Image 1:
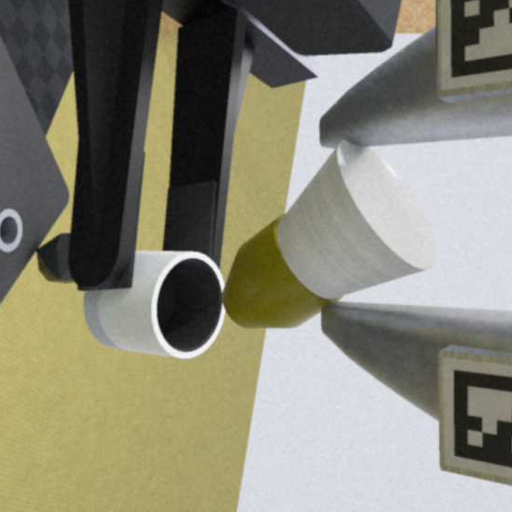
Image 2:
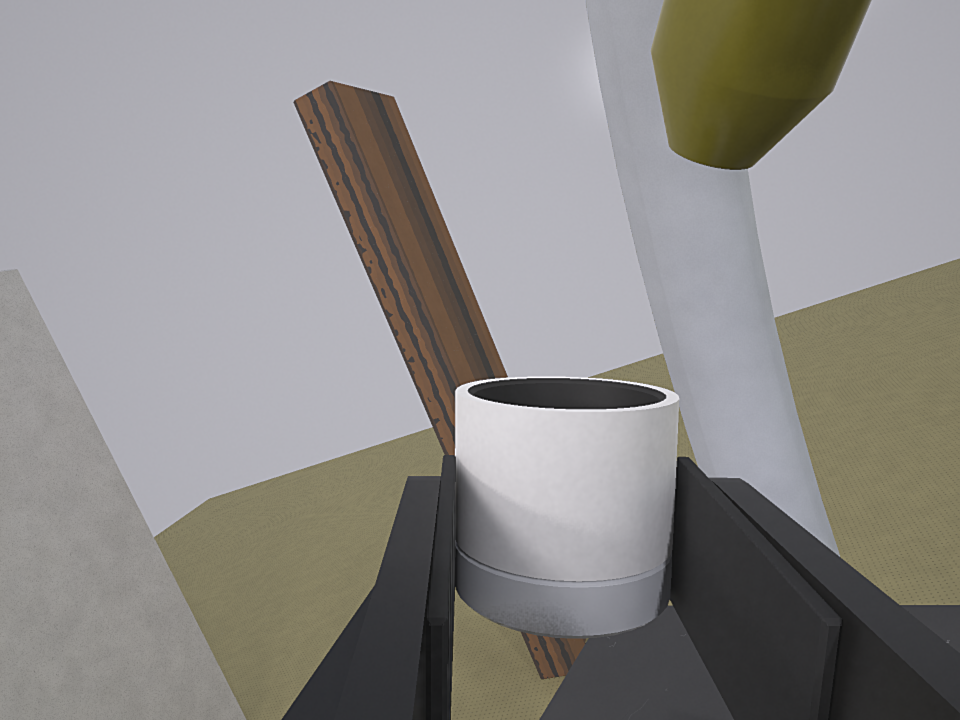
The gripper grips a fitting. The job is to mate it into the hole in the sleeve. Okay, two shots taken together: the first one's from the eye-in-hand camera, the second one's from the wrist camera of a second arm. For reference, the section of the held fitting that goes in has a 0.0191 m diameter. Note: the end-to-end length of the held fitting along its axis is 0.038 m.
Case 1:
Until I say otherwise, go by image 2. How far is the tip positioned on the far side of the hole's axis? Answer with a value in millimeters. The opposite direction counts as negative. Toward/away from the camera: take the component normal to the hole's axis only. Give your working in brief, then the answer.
Image 2: tip at (711, 152), hole at (565, 391)
Image 1: tip at (240, 306), hole at (191, 304)
Let g be the gap along the axis, d the offset away from image 2's camera, and s the offset to the right in image 2
s ≈ 15.5 mm
In image 2 it looks 27.7 mm out along the axis: 0.99 g + 0.16 d - 0.01 s = 27.7
In image 1 it looks -0.4 mm across the axis (down is positive): 0.96 d - 0.29 s = -0.4
Solving: g = 27.4 mm, d = 4.3 mm
So: 4.3
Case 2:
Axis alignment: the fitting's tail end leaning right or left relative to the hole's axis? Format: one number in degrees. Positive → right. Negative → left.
13
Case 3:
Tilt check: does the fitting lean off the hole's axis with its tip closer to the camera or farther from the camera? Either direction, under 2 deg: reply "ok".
farther
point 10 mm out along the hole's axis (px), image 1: (223, 307)
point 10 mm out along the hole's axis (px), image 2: (567, 306)
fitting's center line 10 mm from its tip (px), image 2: (742, 60)
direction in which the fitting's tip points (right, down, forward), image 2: [-0.13, 0.79, 0.60]
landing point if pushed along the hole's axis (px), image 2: (699, 392)
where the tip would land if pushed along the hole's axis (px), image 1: (141, 298)
